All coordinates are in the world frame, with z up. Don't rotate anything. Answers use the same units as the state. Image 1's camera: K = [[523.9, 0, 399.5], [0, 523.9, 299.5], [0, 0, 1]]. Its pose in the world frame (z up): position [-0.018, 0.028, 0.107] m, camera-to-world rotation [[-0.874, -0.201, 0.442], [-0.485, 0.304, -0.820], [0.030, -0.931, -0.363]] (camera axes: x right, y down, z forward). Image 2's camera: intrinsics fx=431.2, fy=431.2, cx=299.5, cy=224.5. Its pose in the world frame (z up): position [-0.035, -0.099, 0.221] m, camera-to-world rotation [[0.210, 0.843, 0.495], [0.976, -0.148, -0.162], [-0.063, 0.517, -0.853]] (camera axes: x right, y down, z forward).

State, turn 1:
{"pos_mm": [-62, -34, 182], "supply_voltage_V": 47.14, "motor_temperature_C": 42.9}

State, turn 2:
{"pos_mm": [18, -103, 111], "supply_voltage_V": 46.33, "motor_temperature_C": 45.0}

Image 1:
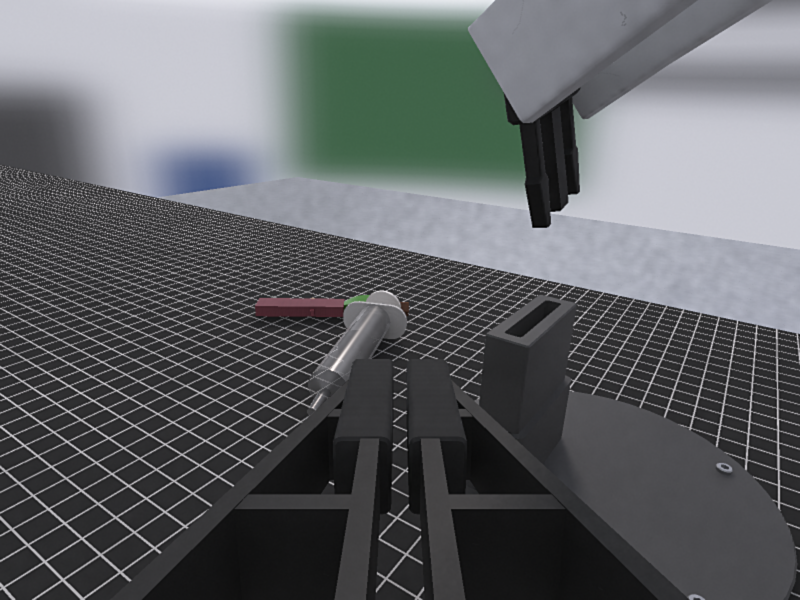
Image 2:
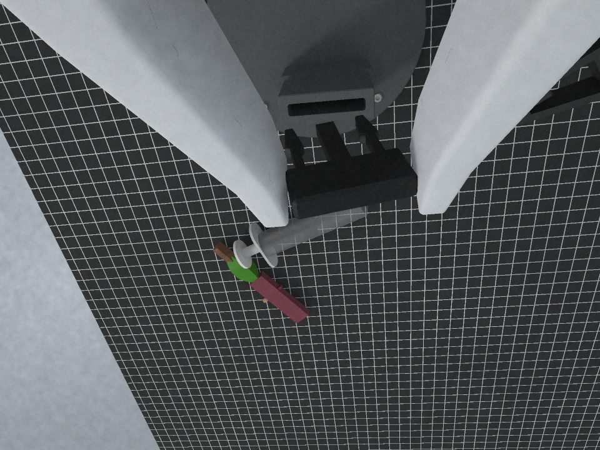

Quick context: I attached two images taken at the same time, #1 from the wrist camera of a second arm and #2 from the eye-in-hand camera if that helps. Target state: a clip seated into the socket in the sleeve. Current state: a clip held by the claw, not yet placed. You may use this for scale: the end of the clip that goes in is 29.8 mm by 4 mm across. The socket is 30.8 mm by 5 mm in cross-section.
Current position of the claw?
[18, -103, 111]
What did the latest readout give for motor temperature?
45.0 C
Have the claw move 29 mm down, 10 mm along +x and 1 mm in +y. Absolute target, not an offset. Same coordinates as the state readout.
[28, -102, 82]
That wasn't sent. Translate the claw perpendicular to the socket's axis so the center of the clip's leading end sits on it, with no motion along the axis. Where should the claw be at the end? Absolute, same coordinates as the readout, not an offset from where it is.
[20, -103, 111]
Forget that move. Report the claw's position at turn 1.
[-62, -34, 182]
